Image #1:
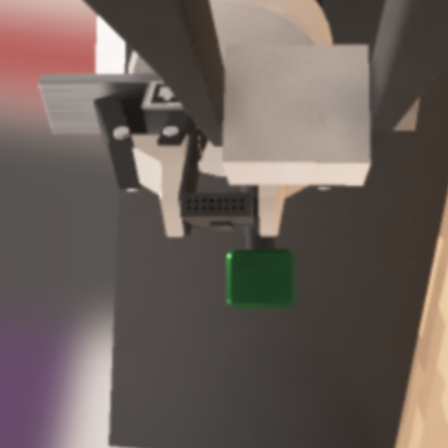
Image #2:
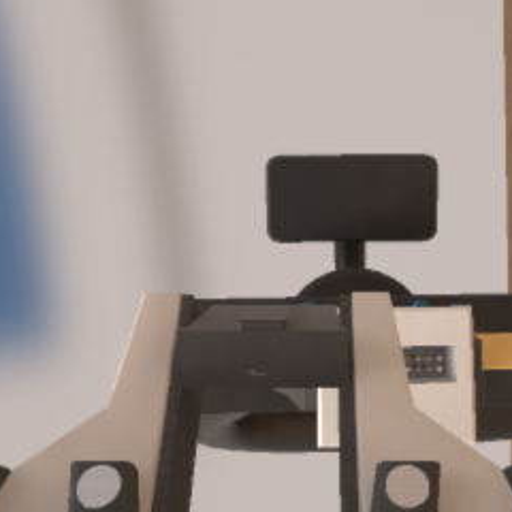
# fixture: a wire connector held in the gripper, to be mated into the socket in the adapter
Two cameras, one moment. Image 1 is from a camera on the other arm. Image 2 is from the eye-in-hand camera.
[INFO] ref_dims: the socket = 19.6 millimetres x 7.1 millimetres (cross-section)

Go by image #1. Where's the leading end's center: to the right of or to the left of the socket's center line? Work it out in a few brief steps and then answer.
Leading end at [215, 204], socket at [303, 140]
Gap along the axis ≈ 26.1 mm
Pushed straight in, it lands at [201, 174]
Its miss has a component of 106.3 px to the left
Scale that way ≈ 4.39 px/mm
Offset = 106.3 / 4.39 = 24.2 mm
Answer: Left

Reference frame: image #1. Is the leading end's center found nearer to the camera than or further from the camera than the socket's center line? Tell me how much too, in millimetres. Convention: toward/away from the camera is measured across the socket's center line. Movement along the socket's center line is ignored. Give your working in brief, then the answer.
Leading end at [215, 204], socket at [303, 140]
Gap along the axis ≈ 26.1 mm
Pushed straight in, it lands at [201, 174]
Its miss has a component of 15.6 px nearer to the camera
Scale that way ≈ 4.16 px/mm
Offset = 15.6 / 4.16 = 3.8 mm
Answer: Nearer, 3.8 mm

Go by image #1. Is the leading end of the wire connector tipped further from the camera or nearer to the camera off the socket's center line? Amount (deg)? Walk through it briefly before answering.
Leading end at [215, 204]
20 mm back along its center line: [223, 212]
If it were straight, that would be at [223, 221]
The difference has a component of 8.8 px further from the camera
At about 3.27 px/mm, that's 8.8 / 3.27 = 2.7 mm
Its tail end leans asin(2.7 / 20) = 8° that way, so its leading end points nearer to the camera
Answer: Nearer, 8°

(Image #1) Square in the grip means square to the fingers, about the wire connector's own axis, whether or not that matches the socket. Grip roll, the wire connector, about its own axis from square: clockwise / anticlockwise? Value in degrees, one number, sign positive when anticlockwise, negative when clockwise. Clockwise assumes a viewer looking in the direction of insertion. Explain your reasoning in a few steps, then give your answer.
Across its leading end, its midline runs from [179, 204] to [251, 204]
Square in the fingers, that would run from [179, 204] to [251, 204]
So it's rolled about 0°
Answer: 0

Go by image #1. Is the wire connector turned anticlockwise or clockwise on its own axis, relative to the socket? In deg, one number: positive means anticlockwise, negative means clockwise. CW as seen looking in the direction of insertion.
-1

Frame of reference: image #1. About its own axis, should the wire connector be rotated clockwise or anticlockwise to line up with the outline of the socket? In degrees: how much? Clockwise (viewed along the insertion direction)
Anticlockwise, 1°

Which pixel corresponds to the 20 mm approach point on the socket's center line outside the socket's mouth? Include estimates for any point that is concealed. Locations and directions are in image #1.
[302, 167]

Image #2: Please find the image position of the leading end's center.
[275, 325]

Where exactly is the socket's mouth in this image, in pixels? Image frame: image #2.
[404, 365]

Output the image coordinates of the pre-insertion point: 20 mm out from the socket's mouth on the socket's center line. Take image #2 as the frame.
[419, 373]

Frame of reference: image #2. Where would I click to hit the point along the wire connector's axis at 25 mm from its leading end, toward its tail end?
[262, 357]

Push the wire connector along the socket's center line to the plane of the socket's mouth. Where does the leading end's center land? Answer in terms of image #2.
[282, 322]

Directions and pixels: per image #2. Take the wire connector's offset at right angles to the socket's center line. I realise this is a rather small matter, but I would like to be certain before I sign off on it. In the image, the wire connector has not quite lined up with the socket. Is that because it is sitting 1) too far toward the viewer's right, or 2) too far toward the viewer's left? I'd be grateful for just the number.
2

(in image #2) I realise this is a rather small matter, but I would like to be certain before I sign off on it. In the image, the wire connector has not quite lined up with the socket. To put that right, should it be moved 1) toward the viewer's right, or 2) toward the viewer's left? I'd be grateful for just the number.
1
